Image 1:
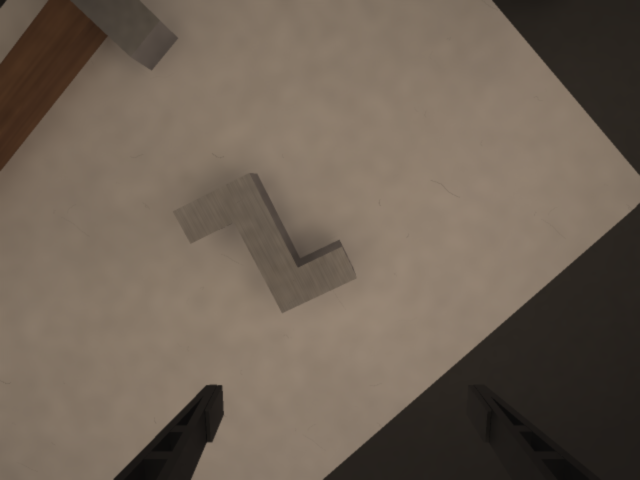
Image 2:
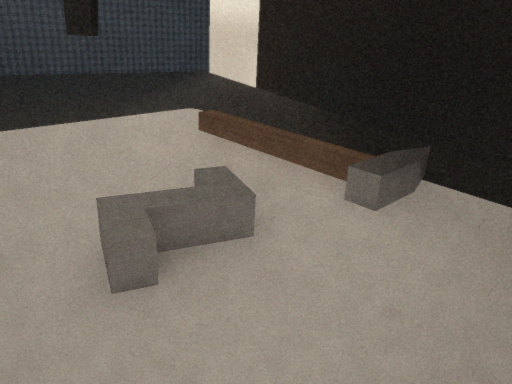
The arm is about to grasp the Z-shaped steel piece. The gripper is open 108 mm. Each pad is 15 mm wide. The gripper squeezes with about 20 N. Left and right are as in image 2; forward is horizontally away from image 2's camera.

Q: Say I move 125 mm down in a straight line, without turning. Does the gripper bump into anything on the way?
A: Yes.
